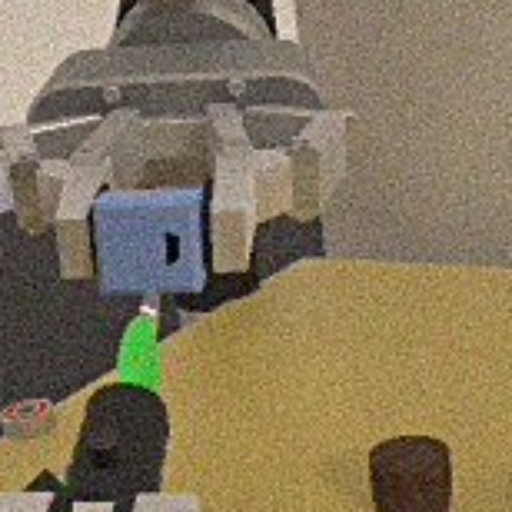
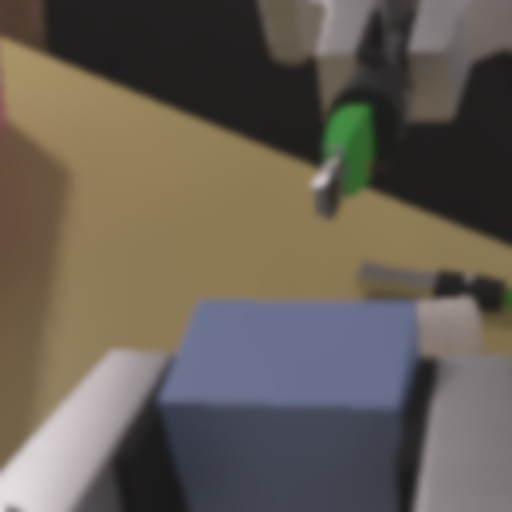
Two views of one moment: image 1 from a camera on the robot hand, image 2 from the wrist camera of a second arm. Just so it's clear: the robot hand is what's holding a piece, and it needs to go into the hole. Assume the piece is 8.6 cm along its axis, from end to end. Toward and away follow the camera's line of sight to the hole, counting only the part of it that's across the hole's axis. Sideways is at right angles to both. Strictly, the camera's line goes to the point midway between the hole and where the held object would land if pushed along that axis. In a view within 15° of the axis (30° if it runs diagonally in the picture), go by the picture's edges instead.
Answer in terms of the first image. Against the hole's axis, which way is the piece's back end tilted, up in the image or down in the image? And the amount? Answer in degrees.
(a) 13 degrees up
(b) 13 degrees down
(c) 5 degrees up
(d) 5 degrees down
b
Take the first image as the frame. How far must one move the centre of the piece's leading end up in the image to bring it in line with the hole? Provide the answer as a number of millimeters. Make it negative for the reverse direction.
2
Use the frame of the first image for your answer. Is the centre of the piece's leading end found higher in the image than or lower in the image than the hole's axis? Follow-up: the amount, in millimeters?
lower, 2 mm
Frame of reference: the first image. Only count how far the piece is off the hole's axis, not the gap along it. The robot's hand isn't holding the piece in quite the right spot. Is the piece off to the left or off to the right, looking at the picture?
It's off to the right.
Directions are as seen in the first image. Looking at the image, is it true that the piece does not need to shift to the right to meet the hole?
Yes
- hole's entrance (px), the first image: (172, 248)
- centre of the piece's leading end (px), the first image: (154, 302)
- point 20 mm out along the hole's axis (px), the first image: (160, 270)
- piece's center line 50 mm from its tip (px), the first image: (112, 491)
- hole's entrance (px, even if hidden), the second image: (269, 371)
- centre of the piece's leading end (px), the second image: (321, 201)
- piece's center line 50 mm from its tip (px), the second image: (376, 104)
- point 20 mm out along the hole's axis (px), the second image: (303, 258)
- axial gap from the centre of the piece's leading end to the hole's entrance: 36 mm
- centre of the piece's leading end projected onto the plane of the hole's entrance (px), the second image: (263, 386)
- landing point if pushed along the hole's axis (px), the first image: (177, 257)
